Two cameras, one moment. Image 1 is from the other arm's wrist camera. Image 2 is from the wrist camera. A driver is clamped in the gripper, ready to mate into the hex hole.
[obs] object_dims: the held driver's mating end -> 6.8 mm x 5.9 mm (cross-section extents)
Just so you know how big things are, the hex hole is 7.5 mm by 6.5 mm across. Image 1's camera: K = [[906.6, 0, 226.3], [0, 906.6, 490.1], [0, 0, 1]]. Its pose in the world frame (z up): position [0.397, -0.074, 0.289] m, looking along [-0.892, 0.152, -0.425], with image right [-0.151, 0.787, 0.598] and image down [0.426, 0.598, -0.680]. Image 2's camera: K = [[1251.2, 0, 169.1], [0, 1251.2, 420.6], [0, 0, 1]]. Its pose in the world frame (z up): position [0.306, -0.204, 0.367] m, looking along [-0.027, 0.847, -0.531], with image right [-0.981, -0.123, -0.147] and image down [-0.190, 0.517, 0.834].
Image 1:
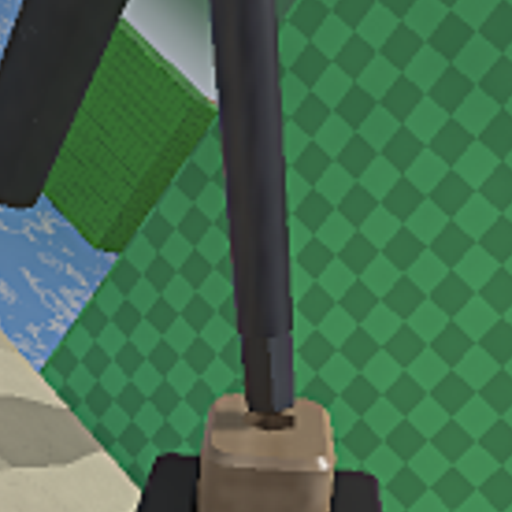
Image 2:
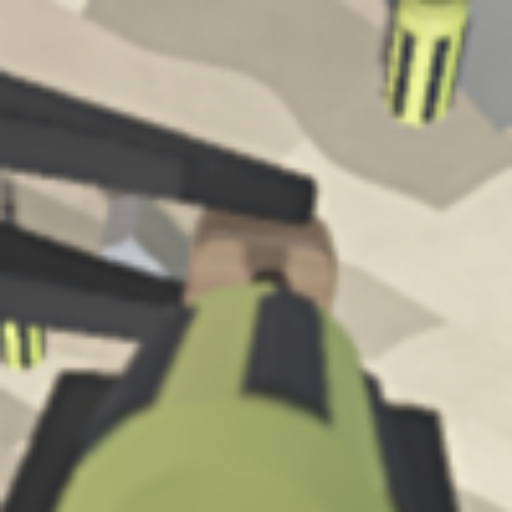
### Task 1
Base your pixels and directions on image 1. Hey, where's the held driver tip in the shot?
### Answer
(270, 405)

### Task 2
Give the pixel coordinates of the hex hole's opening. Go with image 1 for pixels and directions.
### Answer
(269, 420)

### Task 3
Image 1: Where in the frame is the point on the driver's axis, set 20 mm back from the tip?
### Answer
(259, 244)

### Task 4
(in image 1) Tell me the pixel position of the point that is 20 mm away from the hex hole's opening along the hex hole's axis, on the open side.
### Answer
(283, 259)

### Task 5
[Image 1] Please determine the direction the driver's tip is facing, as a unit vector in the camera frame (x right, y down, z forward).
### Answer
[0.09, 0.87, 0.49]

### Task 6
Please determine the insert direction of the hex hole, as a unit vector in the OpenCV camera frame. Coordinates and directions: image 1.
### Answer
[-0.06, 0.90, 0.44]

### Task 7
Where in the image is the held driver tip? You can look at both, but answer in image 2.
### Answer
(268, 293)

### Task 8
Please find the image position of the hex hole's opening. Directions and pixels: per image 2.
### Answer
(269, 289)

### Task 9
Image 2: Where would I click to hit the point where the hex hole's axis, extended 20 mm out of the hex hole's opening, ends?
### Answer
(272, 336)

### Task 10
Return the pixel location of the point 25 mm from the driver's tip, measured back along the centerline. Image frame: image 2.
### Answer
(263, 326)

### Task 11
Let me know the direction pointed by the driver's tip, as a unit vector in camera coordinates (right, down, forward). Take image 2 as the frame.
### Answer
[0.10, -0.27, 0.96]

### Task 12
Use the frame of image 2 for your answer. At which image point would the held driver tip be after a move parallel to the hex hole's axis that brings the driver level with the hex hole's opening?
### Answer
(268, 289)

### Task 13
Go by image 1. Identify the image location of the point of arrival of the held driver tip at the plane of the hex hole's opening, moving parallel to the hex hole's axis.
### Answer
(269, 420)

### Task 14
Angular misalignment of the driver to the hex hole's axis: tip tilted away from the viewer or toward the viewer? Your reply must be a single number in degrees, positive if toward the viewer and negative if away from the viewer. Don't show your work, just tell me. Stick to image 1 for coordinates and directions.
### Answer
-3.8

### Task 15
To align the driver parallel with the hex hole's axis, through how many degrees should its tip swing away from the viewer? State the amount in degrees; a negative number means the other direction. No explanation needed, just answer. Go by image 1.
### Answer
-3.8

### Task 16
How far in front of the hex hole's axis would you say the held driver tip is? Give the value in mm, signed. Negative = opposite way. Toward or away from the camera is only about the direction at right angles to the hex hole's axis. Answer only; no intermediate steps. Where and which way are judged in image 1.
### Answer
0

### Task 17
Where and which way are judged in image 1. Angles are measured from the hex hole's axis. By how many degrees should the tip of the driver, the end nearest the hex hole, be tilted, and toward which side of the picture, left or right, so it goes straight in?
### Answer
8.1° to the left
